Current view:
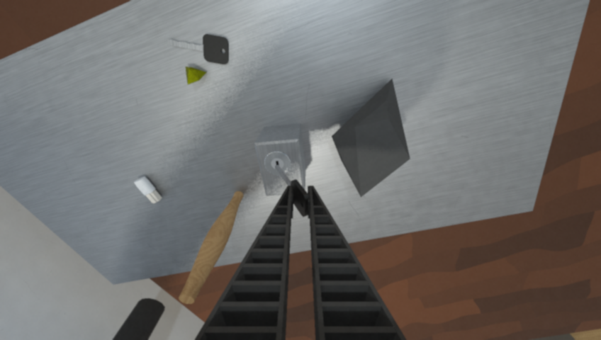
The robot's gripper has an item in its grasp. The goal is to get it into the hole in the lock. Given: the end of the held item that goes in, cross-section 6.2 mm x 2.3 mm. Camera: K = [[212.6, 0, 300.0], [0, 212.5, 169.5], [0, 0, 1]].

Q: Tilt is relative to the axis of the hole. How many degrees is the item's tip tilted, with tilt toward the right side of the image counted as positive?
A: -32°
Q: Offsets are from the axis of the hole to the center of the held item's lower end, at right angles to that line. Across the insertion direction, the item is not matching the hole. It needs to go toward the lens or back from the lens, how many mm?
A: Back from the lens, 2.5 mm.
